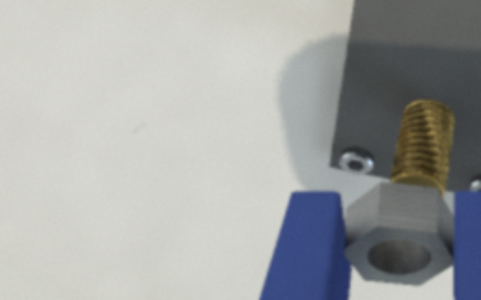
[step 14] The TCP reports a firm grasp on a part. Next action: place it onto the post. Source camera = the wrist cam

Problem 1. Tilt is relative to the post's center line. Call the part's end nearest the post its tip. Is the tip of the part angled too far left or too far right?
Too far left
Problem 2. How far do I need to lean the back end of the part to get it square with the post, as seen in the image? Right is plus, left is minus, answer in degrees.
-6°
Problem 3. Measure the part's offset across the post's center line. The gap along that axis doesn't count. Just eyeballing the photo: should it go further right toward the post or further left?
It should go further right.
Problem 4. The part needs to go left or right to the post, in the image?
Right
